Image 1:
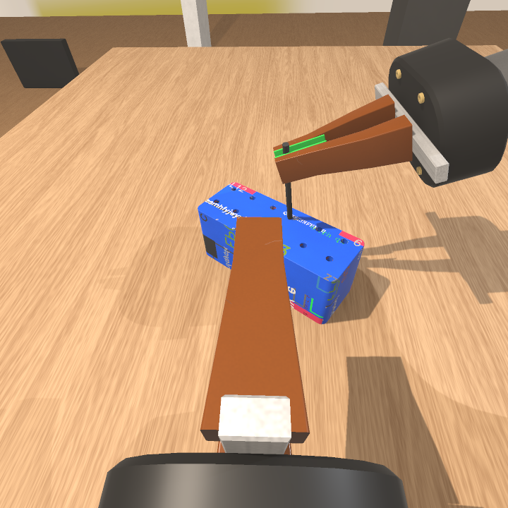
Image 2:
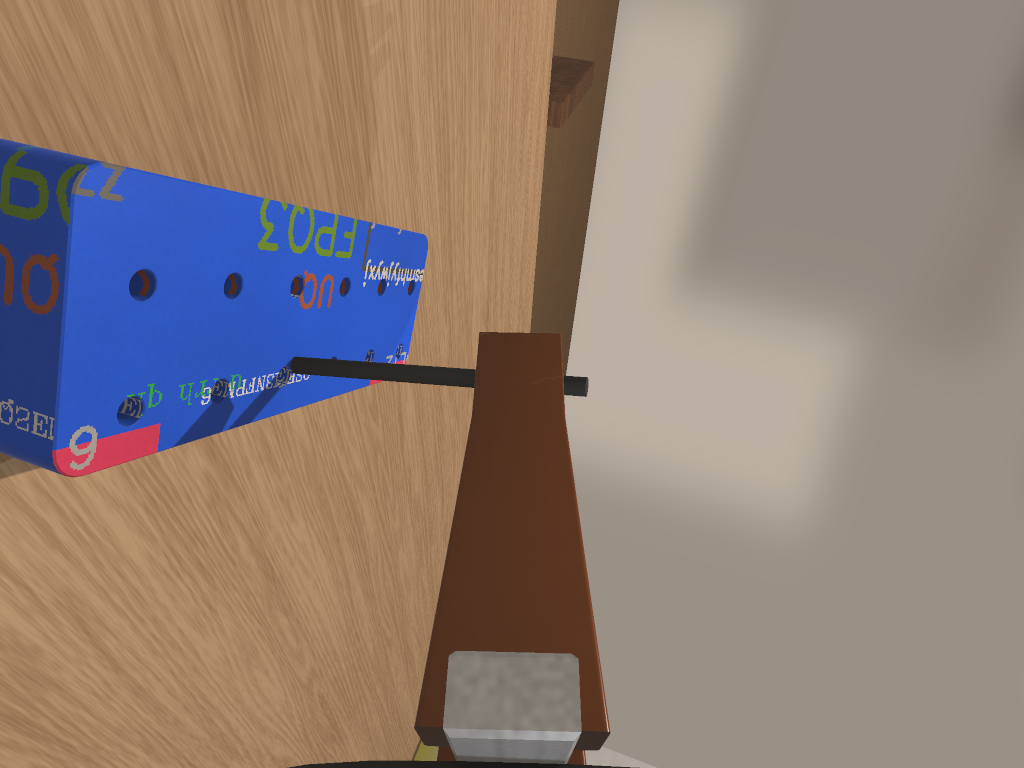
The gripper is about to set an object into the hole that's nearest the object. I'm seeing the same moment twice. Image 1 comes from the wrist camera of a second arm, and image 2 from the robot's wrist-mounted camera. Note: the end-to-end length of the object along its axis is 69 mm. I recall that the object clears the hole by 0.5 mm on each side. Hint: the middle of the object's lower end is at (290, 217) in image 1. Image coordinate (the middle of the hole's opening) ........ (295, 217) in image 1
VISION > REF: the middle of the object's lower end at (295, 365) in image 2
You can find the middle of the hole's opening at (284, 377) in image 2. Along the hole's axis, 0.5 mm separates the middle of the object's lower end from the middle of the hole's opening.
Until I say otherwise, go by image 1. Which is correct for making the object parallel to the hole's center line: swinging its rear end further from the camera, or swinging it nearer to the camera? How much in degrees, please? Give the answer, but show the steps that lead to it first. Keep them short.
If it were straight, the object would be seen about 49° from end-on
It's seen about 40° from end-on
Its rear end leans 49 - 40 = 9° nearer to the camera, so its tip points further from the camera
So: Further, 9 degrees

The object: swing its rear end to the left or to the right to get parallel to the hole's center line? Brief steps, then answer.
Tip at (290, 217)
50 mm back along its center line: (287, 168)
If it were straight, that would be at (294, 160)
The difference has a component of 6.1 px to the left
At about 1.53 px/mm, that's 6.1 / 1.53 = 4.0 mm
Its rear end leans asin(4.0 / 50) = 5° that way, so its tip points to the right
So: Right

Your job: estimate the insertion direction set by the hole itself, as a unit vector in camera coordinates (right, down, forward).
[0.03, 0.68, 0.73]

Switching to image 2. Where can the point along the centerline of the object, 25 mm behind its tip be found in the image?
(392, 372)

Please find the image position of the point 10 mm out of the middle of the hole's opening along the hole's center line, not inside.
(322, 388)

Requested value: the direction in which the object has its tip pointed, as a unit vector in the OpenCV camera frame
[-0.96, -0.07, 0.26]

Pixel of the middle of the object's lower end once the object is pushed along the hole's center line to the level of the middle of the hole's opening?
(293, 364)

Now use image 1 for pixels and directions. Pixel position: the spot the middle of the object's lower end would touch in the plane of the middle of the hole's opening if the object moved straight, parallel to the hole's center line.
(289, 218)

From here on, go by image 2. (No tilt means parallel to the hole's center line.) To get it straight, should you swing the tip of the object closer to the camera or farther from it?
closer

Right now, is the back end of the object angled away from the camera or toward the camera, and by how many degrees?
Toward the camera, 4 degrees

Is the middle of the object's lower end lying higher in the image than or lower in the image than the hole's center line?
Higher
